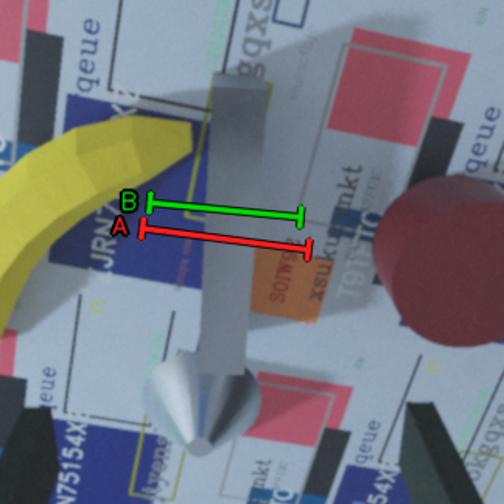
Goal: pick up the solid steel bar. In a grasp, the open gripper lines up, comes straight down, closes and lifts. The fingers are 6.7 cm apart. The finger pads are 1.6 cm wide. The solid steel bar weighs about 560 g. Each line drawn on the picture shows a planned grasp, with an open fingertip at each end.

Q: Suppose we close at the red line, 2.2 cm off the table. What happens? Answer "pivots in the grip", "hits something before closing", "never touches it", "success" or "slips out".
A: success
